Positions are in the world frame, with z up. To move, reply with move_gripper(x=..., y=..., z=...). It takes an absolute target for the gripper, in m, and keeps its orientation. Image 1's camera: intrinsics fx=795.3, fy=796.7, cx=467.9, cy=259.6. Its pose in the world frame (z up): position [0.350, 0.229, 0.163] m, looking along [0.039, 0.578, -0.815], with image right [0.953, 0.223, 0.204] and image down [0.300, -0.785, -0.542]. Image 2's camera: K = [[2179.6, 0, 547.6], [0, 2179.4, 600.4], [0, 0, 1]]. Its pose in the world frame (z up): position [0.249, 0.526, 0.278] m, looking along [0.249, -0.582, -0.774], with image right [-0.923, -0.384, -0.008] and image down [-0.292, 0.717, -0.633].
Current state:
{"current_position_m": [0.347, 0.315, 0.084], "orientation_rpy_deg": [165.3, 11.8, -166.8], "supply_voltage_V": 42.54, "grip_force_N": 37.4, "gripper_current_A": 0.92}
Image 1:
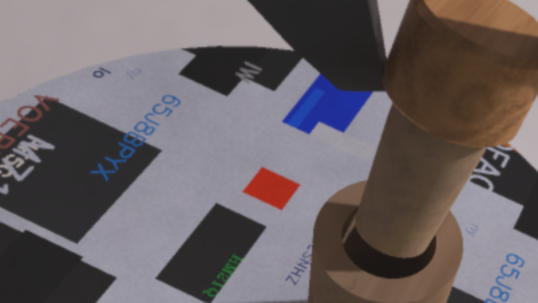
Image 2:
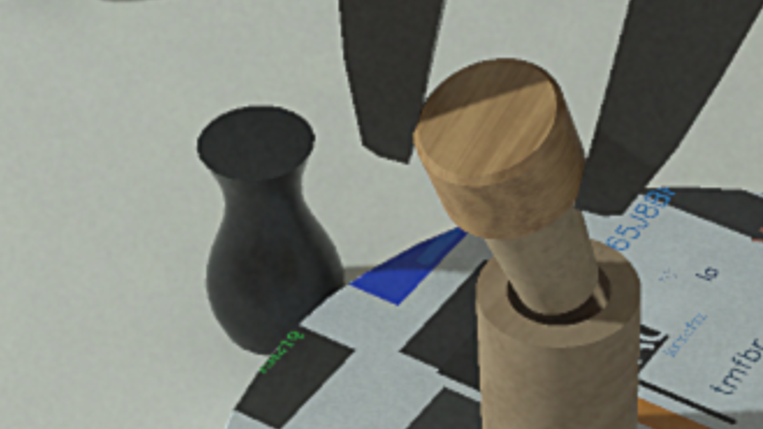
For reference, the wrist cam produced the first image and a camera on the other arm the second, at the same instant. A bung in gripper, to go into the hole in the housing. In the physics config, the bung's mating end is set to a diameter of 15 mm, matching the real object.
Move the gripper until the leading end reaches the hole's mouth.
move_gripper(x=0.347, y=0.315, z=0.082)
